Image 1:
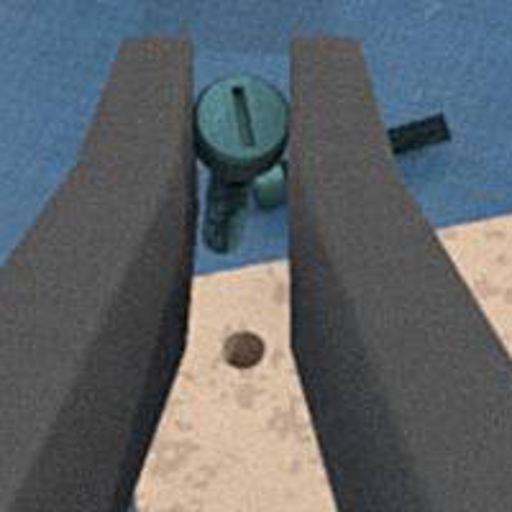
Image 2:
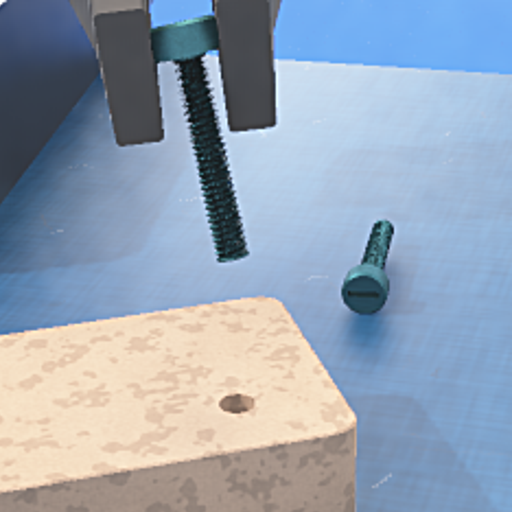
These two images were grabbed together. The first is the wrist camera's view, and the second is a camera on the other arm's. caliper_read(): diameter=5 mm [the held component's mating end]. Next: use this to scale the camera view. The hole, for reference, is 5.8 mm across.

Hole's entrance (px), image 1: [243, 349]
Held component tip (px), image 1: [221, 236]
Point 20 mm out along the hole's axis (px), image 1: [228, 262]
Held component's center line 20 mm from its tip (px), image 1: [233, 169]
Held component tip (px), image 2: [233, 258]
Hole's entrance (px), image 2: [237, 403]
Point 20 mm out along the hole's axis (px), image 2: [231, 286]
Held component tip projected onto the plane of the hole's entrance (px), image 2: [239, 405]
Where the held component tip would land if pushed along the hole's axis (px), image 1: [240, 346]
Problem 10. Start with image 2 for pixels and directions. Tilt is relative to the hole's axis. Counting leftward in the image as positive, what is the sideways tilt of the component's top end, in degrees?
10.1°
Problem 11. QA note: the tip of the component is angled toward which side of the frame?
Right
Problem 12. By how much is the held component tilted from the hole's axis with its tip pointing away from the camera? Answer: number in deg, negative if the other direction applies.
-14.8
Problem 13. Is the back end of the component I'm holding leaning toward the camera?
No.
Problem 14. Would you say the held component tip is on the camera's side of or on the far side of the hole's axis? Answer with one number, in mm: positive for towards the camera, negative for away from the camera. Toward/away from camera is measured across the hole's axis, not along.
1
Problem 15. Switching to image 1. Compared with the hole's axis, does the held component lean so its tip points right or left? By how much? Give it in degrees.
6.8° left
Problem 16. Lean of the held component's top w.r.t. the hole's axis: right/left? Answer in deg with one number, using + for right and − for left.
6.8
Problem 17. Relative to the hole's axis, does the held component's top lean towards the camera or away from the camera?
Towards
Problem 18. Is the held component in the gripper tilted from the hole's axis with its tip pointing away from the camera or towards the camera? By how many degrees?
16.5° away
